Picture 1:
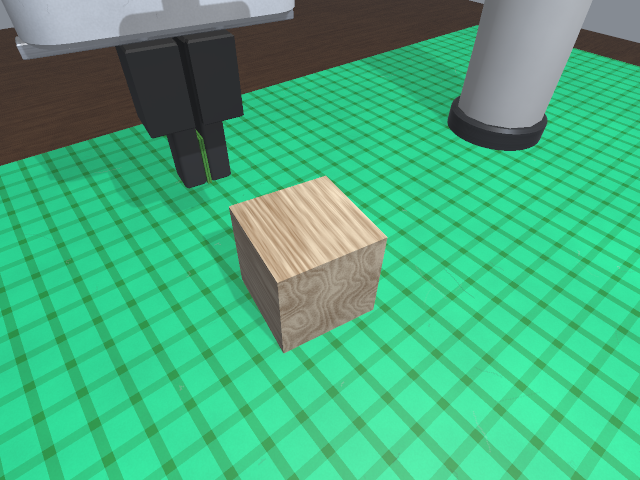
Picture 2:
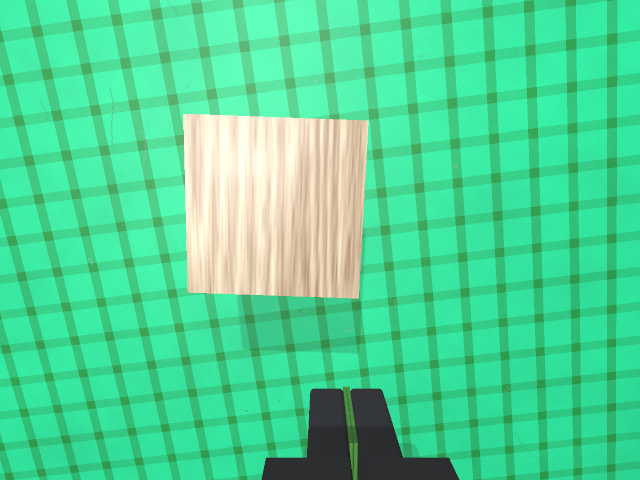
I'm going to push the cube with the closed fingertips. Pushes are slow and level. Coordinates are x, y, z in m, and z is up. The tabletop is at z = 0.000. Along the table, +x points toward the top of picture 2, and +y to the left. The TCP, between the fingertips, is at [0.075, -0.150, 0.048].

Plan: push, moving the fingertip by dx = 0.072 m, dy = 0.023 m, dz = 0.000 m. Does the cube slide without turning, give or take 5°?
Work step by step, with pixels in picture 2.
The push goes from [346, 409] to [285, 230].
In picture 2, it goes mostly up.
The center of mass is at [284, 205]. Projected to the push's height, it's at [278, 208].
The push's line passes through the center of mass.
Pushing up, through the center of mass, slides it with almost no turn.
Answer: Yes.
